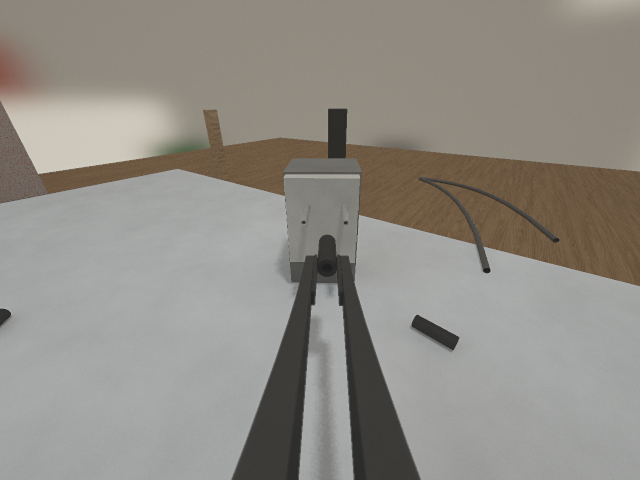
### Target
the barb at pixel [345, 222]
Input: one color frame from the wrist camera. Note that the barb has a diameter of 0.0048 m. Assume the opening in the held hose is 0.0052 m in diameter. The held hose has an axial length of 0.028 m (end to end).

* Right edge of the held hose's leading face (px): [335, 241]
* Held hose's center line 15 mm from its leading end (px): [327, 254]
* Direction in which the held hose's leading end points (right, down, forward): [0.02, -0.41, 0.91]
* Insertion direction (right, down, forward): [0.04, -0.46, 0.88]
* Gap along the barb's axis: 20.2 mm
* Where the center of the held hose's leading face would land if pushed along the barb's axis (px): [327, 226]
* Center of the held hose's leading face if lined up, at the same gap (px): [347, 238]
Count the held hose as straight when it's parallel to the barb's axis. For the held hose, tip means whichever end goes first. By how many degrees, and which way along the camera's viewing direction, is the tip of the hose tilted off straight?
3° away from the camera
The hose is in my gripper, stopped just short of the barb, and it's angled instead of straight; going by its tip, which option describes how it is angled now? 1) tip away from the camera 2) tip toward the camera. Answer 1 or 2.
1
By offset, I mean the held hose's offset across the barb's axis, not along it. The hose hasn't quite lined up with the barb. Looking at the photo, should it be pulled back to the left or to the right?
It should be pulled back to the right.
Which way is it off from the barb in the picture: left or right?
Left
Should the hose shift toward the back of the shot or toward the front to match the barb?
Toward the front
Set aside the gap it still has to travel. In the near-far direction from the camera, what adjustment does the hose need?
Move it nearer the camera.
